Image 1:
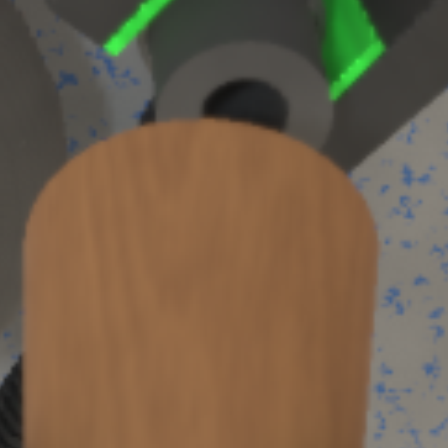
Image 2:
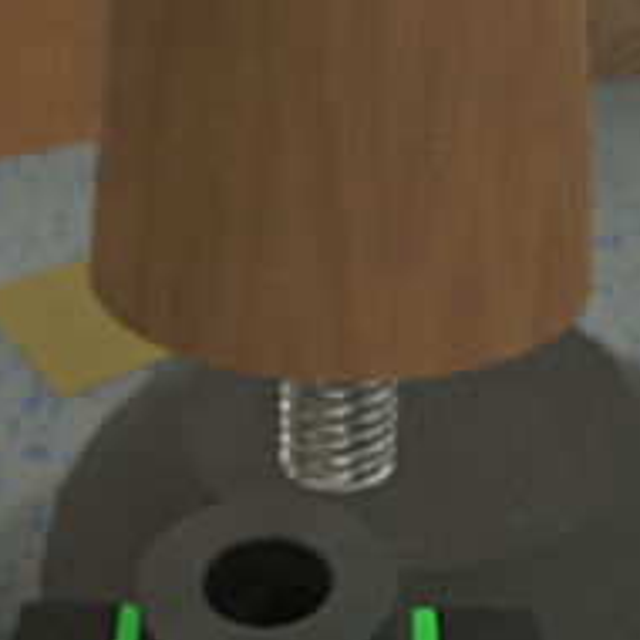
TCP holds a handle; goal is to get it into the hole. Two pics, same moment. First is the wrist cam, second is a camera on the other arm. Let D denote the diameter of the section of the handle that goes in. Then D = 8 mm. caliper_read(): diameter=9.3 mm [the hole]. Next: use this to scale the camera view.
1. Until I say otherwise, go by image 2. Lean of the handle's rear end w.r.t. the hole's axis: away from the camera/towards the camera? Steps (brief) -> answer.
If it were straight, the handle would be seen about 52° from end-on
It's seen about 58° from end-on
Its rear end leans 58 - 52 = 6° away from the camera, so its leading end points towards the camera
So: Away

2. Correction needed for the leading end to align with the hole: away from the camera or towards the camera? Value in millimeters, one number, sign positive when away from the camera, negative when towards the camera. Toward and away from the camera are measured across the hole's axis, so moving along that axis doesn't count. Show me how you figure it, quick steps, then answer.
Image 2: leading end at [337, 463], hole at [267, 579]
Image 1: leading end at [206, 151], hole at [244, 117]
Let g be the gap along the axis, d the offset away from image 2's camera, and s the offset to the right in image 2
s ≈ 5.2 mm
In image 2 it looks 7.6 mm out along the axis: 0.74 g + 0.67 d - 0.02 s = 7.6
In image 1 it looks -4.3 mm across the axis (right is positive): -0.73 d - 0.68 s = -4.3
Solving: g = 9.5 mm, d = 1.0 mm
So: -1.0

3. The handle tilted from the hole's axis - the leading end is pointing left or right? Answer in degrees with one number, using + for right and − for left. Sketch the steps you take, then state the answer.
Leading end at [337, 463]
30 mm back along its center line: [346, 49]
If it were straight, that would be at [334, 66]
The difference has a component of 13.3 px right
At about 16.33 px/mm, that's 13.3 / 16.33 = 0.8 mm
Its rear end leans asin(0.8 / 30) = 2° that way, so its leading end points left
So: -2
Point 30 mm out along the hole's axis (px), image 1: [272, 302]
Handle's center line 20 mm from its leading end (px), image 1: [201, 291]
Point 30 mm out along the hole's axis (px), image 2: [253, 214]
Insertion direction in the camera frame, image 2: [0.00, 0.87, 0.50]
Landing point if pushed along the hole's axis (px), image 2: [338, 566]
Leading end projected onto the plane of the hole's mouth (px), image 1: [200, 99]

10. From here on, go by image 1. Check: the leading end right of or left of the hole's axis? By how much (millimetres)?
4.4 mm left

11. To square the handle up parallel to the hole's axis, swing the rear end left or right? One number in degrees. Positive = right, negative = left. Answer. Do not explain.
5
